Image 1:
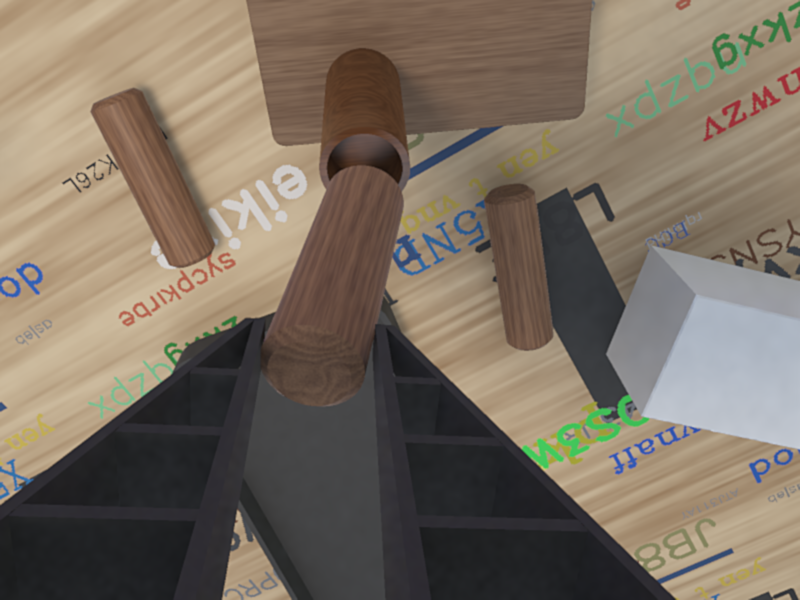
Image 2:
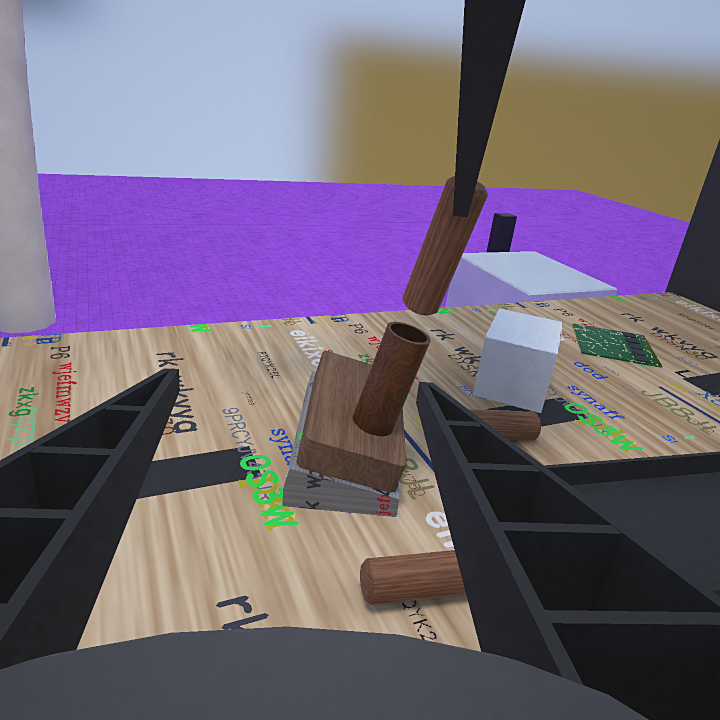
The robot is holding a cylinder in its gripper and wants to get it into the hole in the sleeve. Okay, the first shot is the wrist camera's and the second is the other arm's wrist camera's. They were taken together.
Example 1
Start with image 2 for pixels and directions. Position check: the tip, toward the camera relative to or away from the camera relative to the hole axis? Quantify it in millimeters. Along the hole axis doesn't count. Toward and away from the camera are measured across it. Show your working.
Image 2: tip at (419, 306), hole at (409, 332)
Image 1: tip at (365, 197), hole at (364, 169)
Let g be the gap along the axis, d the offset away from image 2's camera, and s the offset to the right in image 2
s ≈ -0.1 mm
In image 2 it looks 13.5 mm out along the axis: 0.93 g + 0.36 d = 13.5
In image 1 it looks 0.1 mm across the axis (right is positive): 0.99 d - 0.11 s = 0.1
Solving: g = 14.5 mm, d = 0.1 mm
So: Away, 0.1 mm

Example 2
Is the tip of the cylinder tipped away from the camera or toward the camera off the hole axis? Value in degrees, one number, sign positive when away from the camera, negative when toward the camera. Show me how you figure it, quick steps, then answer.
If it were straight, the cylinder would be seen about 72° from end-on
It's seen about 62° from end-on
Its tail end leans 72 - 62 = 10° toward the camera, so its tip points away from the camera
So: 10
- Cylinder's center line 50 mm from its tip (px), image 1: (324, 328)
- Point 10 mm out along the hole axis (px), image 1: (365, 188)
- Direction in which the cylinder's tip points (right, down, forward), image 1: [0.12, -0.59, 0.80]
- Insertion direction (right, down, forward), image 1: [-0.05, -0.60, 0.80]
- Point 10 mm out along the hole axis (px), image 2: (416, 315)
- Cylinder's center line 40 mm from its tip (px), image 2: (449, 232)
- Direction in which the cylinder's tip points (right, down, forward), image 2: [-0.28, 0.77, 0.57]
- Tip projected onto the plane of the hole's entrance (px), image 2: (408, 332)
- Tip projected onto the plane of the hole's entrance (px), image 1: (365, 168)
